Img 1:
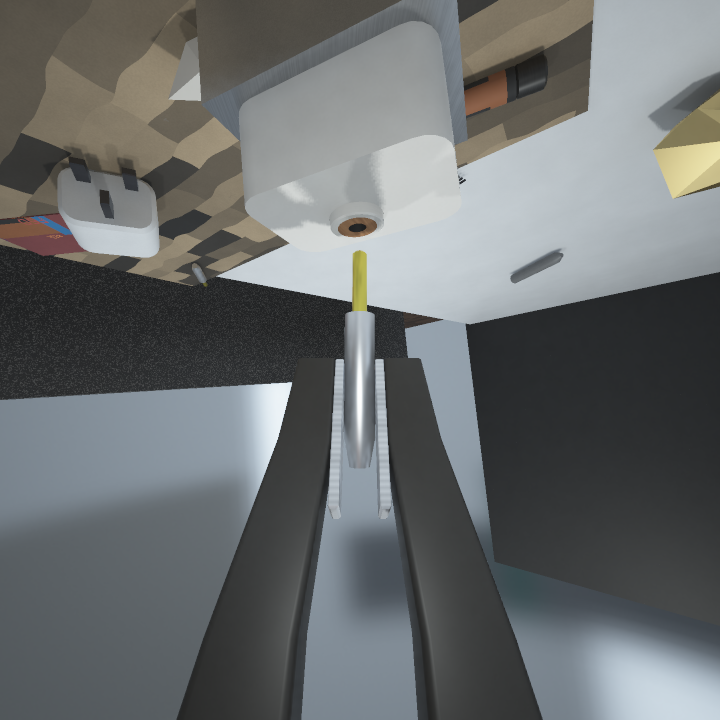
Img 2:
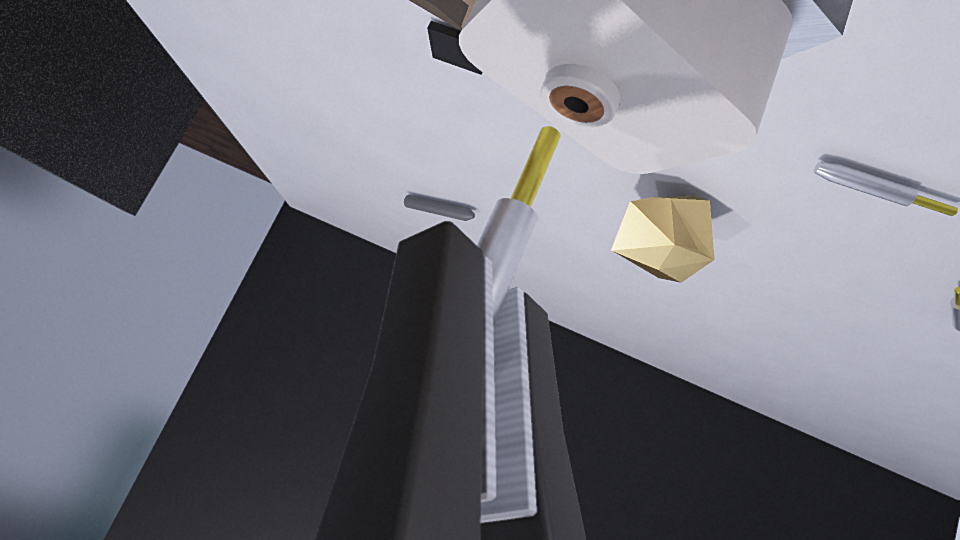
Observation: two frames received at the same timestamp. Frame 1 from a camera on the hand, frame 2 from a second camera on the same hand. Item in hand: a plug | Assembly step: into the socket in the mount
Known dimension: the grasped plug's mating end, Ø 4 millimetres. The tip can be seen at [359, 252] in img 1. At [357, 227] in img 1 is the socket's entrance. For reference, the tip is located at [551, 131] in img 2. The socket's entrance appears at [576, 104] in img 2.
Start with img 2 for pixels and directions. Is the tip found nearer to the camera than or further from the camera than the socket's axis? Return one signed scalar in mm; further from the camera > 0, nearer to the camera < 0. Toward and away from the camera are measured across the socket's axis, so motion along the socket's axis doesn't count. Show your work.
Img 2: tip at [551, 131], socket at [576, 104]
Img 1: tip at [359, 252], socket at [357, 227]
Let g be the gap along the axis, d the offset away from img 2's camera, and s the offset to the right in img 2
s ≈ -2.3 mm
In img 2 it looks 5.8 mm out along the axis: 0.85 g + 0.53 d + 0.01 s = 5.8
In img 1 it looks -0.1 mm across the axis (right is positive): 0.71 d + 0.71 s = -0.1
Solving: g = 5.5 mm, d = 2.2 mm
Answer: 2.2
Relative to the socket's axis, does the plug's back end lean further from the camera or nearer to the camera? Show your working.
If it were straight, the plug would be seen about 61° from end-on
It's seen about 54° from end-on
Its back end leans 61 - 54 = 7° nearer to the camera, so its tip points further from the camera
Answer: nearer
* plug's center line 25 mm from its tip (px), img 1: [359, 341]
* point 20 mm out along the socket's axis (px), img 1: [364, 300]
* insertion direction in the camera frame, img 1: [-0.09, -0.99, 0.08]
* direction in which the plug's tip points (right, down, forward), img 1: [0.00, -0.99, 0.16]
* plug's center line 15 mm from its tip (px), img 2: [522, 197]
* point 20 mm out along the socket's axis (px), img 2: [536, 199]
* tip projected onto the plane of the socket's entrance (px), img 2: [562, 106]
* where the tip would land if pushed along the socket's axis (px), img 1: [357, 233]
